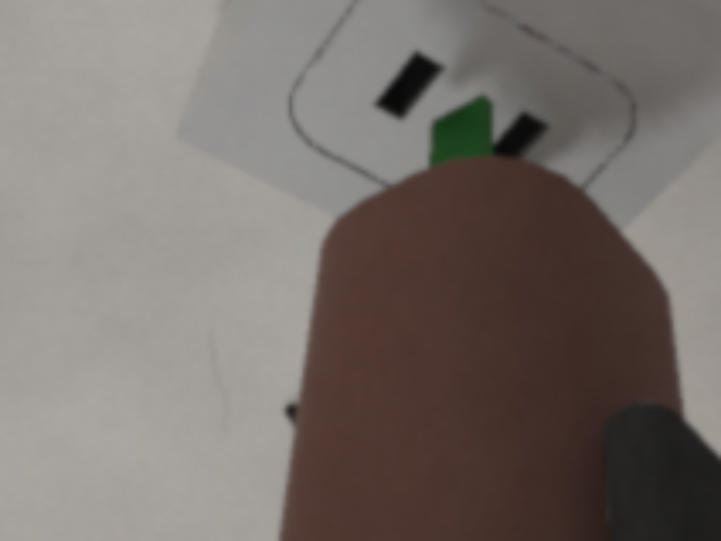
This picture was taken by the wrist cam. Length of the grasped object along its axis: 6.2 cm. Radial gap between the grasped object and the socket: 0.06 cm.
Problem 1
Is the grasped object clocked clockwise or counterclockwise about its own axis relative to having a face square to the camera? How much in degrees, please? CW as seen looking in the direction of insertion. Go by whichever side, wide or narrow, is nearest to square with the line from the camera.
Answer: Counterclockwise, 34°
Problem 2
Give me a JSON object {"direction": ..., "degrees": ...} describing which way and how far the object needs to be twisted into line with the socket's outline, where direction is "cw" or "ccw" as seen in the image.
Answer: {"direction": "ccw", "degrees": 22}
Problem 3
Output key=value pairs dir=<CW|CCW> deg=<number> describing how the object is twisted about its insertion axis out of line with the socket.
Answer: dir=CW deg=22
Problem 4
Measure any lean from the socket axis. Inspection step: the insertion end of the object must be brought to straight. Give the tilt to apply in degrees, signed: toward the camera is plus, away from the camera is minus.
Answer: -2°
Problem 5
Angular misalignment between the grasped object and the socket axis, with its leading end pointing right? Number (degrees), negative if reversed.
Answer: -2
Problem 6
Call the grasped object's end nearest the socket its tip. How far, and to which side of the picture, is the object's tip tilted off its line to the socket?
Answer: 2° to the left
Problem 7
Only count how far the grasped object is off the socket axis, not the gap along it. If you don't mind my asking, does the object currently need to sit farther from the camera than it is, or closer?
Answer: closer
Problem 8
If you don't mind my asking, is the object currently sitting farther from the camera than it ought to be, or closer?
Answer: farther
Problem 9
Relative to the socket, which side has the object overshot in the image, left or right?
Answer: Right
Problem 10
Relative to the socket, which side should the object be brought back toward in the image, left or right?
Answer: Left
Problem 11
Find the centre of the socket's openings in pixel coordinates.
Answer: [462, 115]
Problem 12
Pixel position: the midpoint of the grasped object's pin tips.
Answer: [498, 149]
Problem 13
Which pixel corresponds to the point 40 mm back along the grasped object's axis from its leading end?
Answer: [496, 489]
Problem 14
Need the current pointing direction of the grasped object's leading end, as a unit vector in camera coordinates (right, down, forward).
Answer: [0.00, -0.66, 0.75]
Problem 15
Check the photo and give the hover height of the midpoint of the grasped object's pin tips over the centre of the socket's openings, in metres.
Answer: 0.0027 m
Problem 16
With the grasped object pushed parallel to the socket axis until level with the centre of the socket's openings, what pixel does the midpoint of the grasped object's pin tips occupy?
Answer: [499, 133]
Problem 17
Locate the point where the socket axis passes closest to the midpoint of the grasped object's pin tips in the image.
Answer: [460, 132]
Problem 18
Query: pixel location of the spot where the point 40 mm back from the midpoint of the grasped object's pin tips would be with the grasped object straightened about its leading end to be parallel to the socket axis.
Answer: [479, 476]
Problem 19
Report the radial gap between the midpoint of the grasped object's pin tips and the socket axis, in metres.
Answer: 0.0043 m
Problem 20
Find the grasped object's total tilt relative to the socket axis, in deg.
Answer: 3°
